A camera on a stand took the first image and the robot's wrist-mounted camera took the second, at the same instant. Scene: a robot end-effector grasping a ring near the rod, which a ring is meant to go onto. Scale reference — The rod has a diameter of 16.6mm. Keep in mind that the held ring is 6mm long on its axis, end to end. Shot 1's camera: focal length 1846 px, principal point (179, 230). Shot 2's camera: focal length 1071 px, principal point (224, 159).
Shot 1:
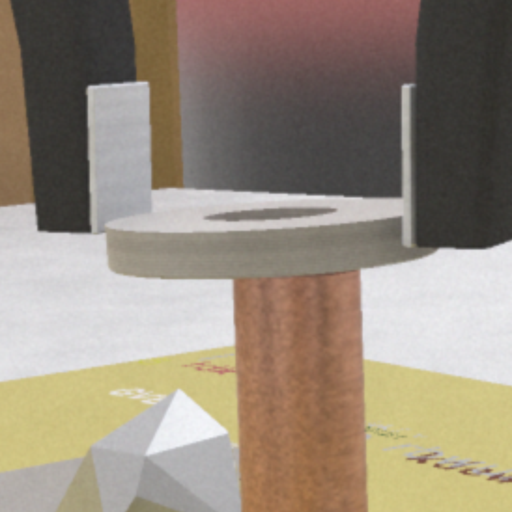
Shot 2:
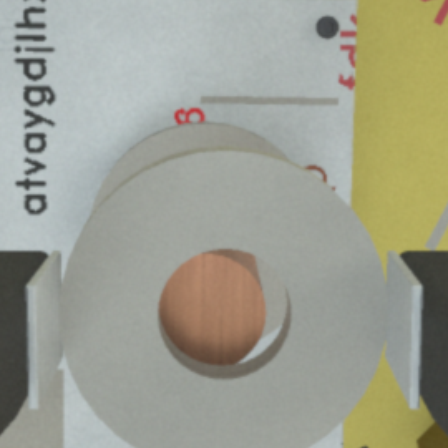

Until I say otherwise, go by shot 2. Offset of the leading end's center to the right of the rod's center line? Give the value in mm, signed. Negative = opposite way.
2

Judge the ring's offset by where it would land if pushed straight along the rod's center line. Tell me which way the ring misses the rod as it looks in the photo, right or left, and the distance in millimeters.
Right, 2 millimeters

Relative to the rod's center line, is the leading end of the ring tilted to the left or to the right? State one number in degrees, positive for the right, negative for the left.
-2

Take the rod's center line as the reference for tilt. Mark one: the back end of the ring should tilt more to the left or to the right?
left

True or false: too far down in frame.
False

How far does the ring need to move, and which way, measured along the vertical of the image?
2 mm toward the bottom

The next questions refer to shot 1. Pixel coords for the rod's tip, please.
(296, 269)

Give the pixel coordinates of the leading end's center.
(273, 257)

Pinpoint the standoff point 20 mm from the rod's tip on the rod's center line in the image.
(291, 114)

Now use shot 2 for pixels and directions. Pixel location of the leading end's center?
(222, 303)

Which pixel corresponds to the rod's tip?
(205, 313)

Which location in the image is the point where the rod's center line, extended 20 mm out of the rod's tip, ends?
(205, 358)

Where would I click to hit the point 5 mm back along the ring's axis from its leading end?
(224, 313)

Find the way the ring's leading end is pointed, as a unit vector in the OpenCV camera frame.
[-0.05, -0.12, 0.99]

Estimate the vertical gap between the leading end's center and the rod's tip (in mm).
2 mm

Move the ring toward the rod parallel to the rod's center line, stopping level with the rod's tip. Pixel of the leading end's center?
(222, 300)

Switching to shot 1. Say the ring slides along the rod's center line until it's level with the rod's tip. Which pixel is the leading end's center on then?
(273, 270)
